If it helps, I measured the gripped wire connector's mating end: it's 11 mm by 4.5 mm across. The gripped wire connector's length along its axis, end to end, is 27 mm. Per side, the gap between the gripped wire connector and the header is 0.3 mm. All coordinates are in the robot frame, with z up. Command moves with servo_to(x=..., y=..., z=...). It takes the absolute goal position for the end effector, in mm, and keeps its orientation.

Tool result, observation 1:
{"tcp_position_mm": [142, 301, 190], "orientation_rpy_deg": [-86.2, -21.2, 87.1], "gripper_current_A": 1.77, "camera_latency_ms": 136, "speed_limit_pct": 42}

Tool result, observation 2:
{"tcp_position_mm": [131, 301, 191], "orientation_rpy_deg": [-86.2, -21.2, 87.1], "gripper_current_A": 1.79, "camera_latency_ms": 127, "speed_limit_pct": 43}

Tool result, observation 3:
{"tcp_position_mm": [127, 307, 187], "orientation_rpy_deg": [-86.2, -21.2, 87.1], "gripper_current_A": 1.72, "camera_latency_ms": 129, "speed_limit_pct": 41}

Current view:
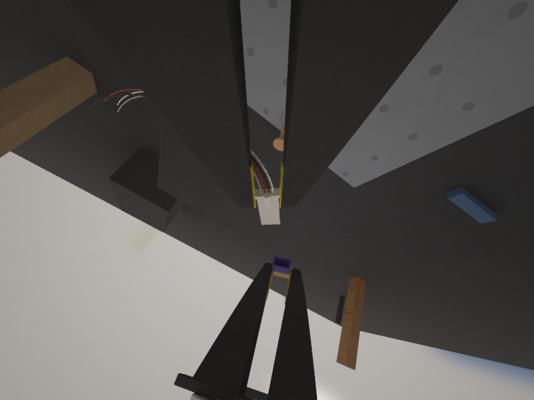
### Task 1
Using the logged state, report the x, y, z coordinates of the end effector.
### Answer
[127, 307, 187]

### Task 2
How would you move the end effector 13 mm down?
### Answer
servo_to(x=127, y=307, z=174)

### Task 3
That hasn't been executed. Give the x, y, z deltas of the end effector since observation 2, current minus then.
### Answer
[-4, 6, -4]

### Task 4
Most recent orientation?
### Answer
[-86.2, -21.2, 87.1]
